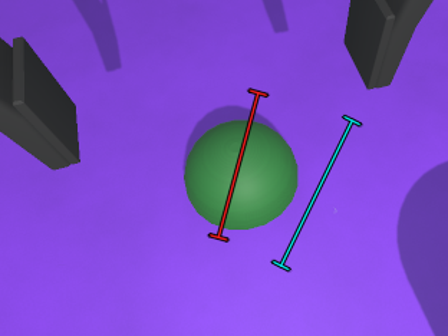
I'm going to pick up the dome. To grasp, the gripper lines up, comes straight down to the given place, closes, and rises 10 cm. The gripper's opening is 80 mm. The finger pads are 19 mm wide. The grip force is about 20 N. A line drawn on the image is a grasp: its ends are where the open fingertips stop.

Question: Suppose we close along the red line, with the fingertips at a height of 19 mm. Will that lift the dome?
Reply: No
